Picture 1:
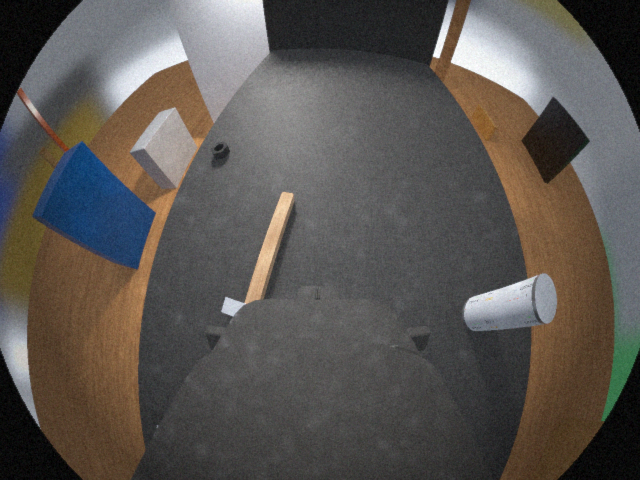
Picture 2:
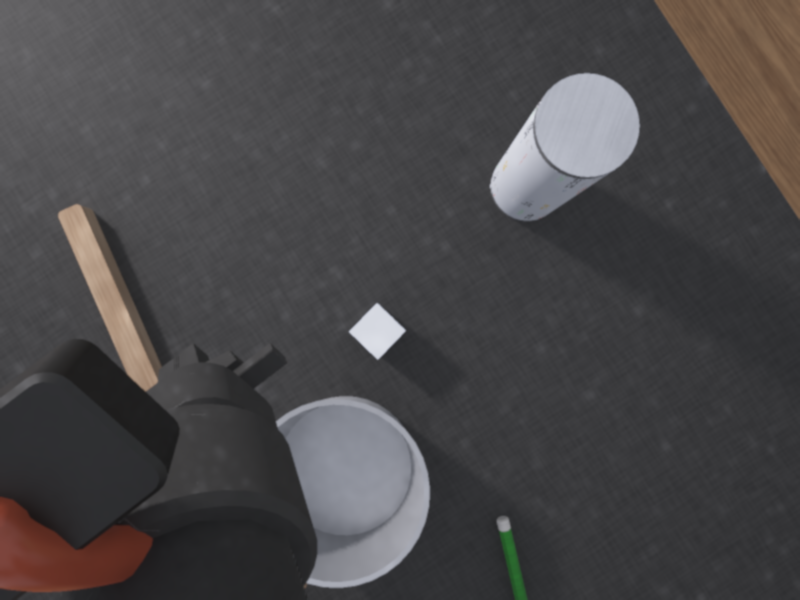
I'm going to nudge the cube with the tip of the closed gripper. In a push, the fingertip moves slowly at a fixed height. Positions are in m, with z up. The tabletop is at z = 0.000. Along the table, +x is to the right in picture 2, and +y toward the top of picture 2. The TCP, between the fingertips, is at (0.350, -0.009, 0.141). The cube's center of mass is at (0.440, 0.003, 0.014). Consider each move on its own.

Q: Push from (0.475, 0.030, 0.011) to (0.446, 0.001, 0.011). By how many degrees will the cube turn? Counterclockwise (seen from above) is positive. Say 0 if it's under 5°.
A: -58

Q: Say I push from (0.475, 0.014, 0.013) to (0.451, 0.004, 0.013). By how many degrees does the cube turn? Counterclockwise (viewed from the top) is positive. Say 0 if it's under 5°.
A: -24

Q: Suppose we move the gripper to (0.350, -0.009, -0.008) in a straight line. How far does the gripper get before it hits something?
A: About 0.109 m
